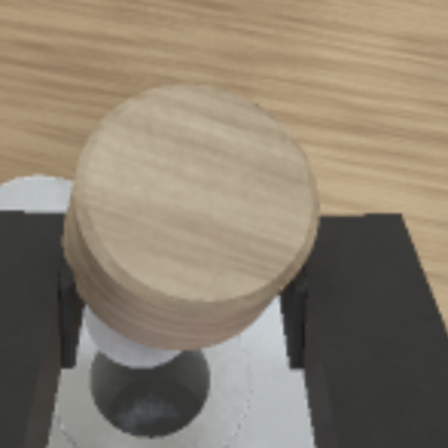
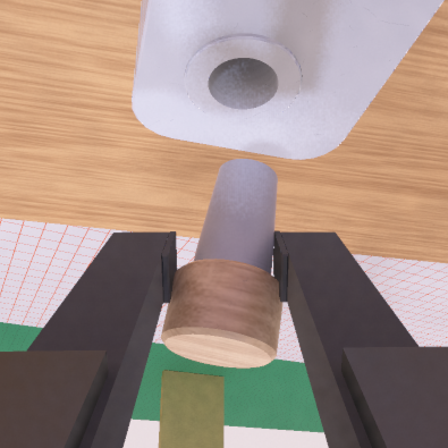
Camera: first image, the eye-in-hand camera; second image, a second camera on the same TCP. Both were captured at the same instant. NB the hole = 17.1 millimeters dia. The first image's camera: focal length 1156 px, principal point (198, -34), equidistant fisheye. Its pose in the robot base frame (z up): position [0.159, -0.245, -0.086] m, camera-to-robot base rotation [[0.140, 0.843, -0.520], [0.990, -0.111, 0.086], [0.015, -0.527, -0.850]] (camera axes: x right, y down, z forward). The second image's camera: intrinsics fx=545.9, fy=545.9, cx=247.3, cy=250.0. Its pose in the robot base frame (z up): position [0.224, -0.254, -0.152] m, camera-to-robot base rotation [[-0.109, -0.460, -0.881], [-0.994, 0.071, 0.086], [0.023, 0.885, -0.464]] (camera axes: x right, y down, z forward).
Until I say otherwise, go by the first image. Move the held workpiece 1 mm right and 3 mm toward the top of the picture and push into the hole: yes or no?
No. That move goes the wrong way. Tilt the held workpiece's back end 9 degrees left, pivoting on its leading end. Shift the held workpiece 1 mm right and 3 mm toward the bottom of the picture. Then guide it straight in.
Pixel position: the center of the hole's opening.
(149, 379)
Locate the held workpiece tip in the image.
(139, 314)
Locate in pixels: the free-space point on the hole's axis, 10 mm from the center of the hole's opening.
(148, 365)
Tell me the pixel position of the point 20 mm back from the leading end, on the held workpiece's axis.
(164, 264)
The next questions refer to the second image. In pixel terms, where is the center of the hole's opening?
(243, 85)
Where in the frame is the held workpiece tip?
(248, 176)
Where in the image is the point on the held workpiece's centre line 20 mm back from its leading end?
(234, 255)
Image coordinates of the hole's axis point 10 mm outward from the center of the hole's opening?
(244, 116)
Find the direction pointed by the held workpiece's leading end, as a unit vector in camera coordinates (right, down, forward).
[0.14, -0.89, 0.44]
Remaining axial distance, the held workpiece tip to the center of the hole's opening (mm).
25 mm
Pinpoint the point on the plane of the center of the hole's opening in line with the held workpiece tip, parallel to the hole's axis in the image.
(245, 94)
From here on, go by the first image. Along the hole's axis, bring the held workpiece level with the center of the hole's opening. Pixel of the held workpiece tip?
(145, 357)
